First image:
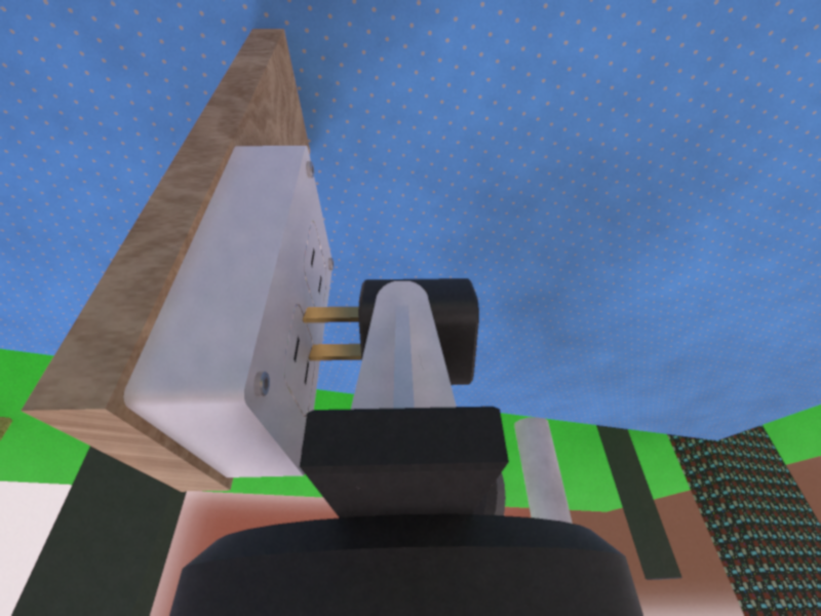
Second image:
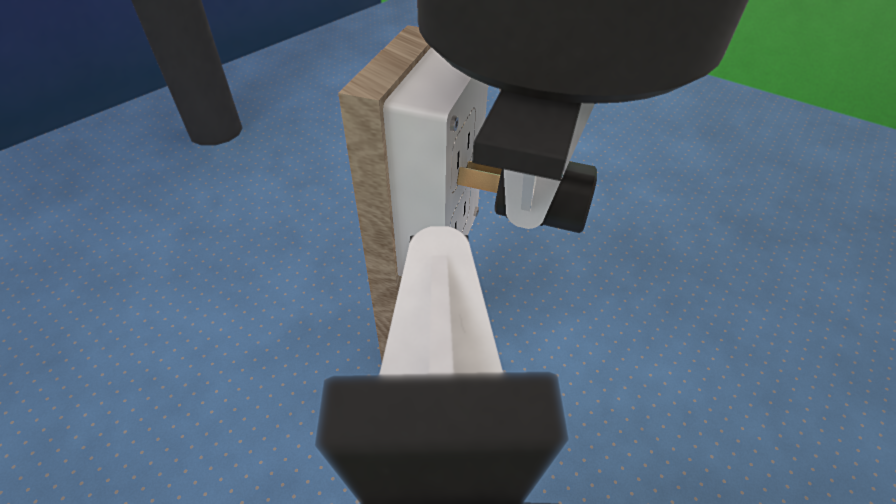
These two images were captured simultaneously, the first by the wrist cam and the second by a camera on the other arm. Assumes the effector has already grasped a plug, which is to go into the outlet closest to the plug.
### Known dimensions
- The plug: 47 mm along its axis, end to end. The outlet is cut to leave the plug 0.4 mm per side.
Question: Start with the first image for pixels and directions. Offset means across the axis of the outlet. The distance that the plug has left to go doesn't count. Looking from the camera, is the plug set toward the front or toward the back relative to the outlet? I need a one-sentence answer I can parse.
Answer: It is set toward the back.

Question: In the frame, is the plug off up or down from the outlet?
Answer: up

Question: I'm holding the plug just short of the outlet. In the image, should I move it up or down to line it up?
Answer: down

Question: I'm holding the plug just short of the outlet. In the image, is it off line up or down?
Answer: up
